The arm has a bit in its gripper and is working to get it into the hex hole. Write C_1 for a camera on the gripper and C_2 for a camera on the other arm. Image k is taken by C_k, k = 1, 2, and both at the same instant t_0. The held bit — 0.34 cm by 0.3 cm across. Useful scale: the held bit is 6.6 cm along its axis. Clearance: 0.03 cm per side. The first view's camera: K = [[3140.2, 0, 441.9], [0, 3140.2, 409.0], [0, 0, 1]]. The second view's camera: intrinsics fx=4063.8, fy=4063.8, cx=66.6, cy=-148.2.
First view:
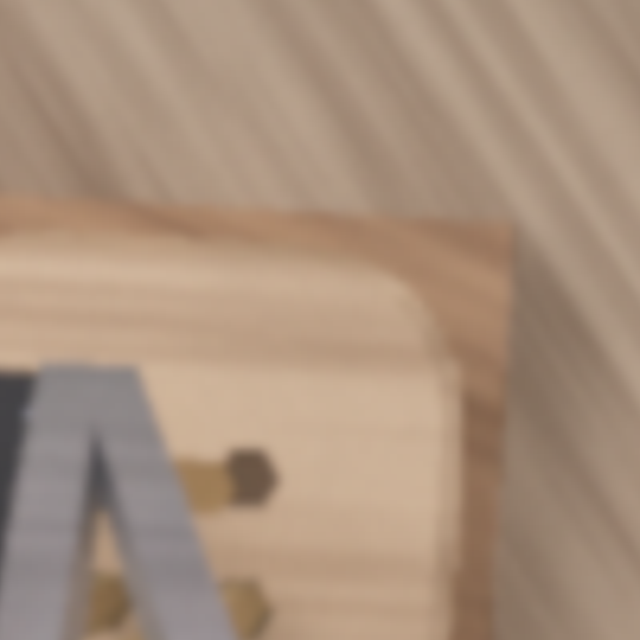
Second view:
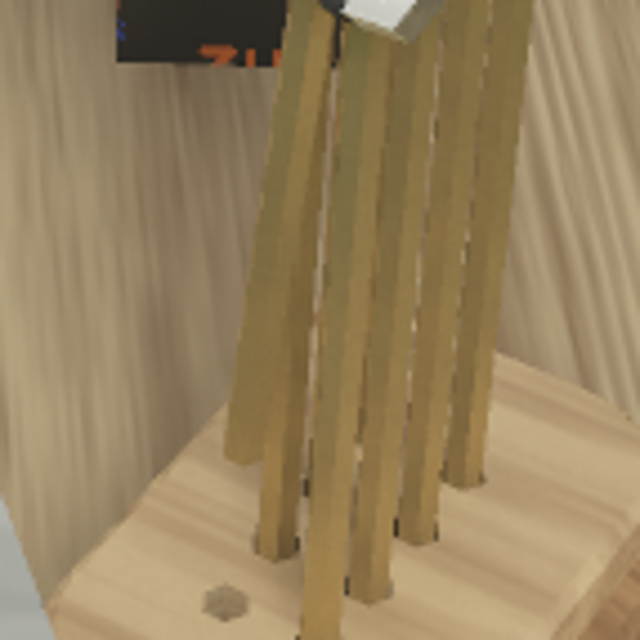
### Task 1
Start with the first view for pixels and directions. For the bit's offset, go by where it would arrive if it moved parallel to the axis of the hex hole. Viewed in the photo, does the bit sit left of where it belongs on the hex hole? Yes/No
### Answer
Yes
